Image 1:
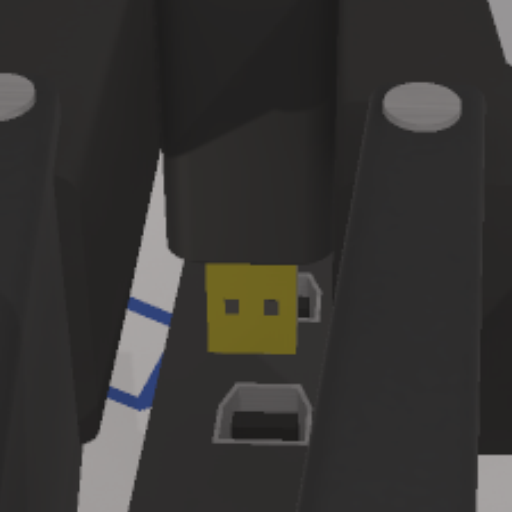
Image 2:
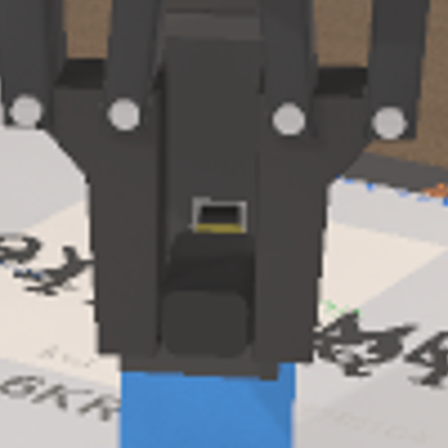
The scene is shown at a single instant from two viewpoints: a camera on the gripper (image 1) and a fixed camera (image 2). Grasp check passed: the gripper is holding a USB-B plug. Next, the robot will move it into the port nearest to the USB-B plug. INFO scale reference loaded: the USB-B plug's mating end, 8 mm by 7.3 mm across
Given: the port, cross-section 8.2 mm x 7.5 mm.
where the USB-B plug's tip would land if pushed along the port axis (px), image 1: (258, 412)
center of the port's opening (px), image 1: (264, 413)
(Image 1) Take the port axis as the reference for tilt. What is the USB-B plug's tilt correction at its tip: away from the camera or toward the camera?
The tip needs 3° toward the camera.
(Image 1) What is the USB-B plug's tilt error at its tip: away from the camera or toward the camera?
The tip is off by 3° away from the camera.
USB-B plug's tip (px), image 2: (220, 245)
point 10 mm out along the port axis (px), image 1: (261, 330)
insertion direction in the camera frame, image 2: [0.11, -0.22, 0.97]
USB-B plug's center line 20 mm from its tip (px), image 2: (213, 279)
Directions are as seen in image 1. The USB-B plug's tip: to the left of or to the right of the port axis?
left
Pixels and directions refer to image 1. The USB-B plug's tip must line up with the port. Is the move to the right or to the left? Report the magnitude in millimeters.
0.6 mm right
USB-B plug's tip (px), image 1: (254, 328)
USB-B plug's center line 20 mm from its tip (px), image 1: (252, 152)
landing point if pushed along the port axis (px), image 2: (222, 225)
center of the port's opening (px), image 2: (218, 224)
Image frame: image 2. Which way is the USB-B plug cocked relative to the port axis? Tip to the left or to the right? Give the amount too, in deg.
2° right
